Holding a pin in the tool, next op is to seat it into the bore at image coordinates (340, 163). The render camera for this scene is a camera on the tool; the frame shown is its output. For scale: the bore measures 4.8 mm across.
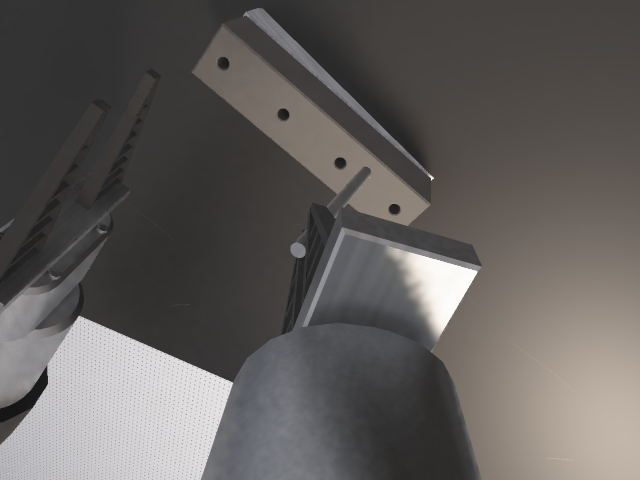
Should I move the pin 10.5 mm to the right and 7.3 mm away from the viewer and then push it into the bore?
Not yet. That move goes the wrong way. Tilt the pin's back end 9.6 deg to the right, pivoting on its tip. Shift the pin 10.5 mm to the left and 7.3 mm away from the viewer. Then guide it straight in.
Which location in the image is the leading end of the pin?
(365, 172)
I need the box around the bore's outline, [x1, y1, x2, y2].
[334, 157, 345, 168]
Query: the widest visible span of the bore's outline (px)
12 px
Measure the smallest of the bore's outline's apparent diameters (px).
11 px
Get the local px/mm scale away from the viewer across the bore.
2.3
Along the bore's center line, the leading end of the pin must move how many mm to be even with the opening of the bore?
18.4 mm
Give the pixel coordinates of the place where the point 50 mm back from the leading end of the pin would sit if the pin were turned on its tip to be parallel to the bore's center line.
(347, 234)
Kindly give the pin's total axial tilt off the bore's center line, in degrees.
9.6 deg
